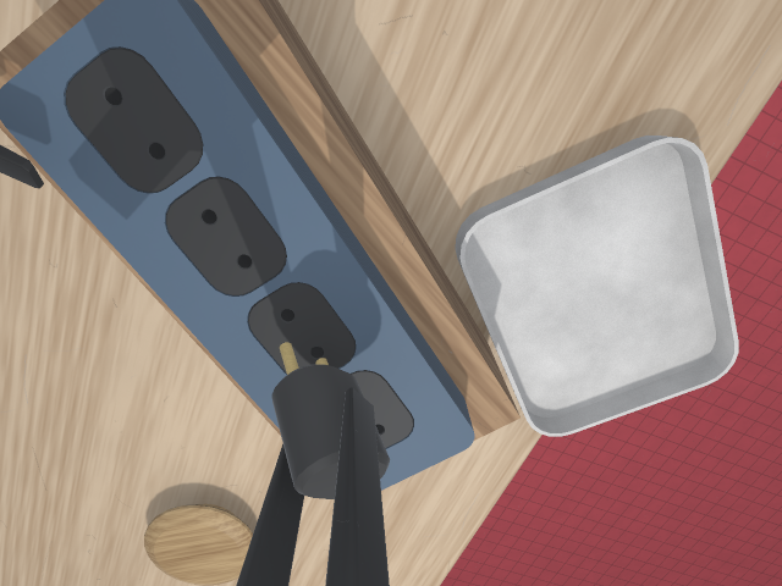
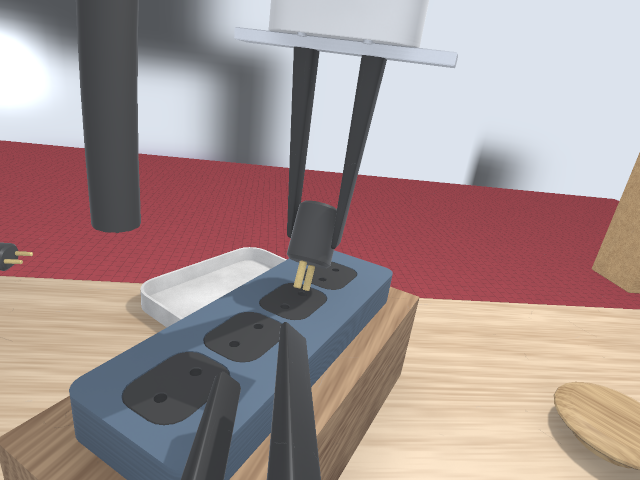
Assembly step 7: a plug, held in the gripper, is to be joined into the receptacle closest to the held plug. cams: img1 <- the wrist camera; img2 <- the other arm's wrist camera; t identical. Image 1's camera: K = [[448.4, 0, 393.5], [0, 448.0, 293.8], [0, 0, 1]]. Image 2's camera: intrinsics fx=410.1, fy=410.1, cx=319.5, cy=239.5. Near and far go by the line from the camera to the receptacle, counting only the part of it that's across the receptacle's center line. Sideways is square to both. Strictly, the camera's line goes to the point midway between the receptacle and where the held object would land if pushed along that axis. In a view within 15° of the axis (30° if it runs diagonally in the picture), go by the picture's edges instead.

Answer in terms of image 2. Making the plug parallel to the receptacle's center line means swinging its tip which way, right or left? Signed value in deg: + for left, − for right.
-7.6
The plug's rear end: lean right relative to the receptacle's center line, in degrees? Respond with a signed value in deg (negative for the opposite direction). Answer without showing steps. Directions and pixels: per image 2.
+7.6
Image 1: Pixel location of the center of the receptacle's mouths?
(302, 334)
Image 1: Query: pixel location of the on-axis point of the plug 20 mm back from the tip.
(318, 396)
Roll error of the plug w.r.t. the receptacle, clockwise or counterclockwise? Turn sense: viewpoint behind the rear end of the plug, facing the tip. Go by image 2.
counterclockwise
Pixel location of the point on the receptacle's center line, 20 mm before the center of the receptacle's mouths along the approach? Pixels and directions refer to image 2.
(297, 269)
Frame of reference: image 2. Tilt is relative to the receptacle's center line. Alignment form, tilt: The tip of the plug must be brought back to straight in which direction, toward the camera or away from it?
The tip must be brought back 29.7° away from the camera.
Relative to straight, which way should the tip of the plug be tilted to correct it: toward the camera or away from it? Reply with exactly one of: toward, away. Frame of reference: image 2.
away
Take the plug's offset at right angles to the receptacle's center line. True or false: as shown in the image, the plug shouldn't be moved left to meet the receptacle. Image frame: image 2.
False
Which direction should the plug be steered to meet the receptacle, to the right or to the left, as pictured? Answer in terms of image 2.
It should be steered to the left.
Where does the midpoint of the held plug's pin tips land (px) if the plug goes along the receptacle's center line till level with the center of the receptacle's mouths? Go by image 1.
(306, 345)
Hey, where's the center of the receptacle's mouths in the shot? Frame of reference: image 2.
(294, 299)
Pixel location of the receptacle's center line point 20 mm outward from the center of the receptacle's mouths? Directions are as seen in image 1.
(292, 362)
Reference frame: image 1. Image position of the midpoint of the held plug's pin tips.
(303, 353)
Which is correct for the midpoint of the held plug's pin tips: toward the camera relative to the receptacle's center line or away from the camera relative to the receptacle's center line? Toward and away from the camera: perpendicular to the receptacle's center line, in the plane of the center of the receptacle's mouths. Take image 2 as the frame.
away
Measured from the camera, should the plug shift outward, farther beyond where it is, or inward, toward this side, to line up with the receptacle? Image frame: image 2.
Inward
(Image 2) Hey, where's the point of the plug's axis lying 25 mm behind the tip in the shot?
(311, 248)
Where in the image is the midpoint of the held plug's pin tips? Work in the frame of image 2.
(301, 289)
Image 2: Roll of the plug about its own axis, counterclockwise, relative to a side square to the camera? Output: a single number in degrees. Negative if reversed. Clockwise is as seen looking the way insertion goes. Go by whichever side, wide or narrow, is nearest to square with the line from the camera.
-16.8
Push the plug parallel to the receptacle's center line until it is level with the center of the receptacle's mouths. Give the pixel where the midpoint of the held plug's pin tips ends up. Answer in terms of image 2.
(300, 297)
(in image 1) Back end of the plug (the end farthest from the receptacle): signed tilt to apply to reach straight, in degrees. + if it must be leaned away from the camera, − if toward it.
-13.4°
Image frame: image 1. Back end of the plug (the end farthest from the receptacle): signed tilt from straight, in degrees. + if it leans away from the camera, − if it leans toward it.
13.4°
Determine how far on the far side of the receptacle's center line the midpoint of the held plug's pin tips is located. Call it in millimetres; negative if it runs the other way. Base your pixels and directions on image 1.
+4.1
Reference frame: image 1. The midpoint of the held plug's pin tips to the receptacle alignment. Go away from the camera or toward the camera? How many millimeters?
4.1 mm toward
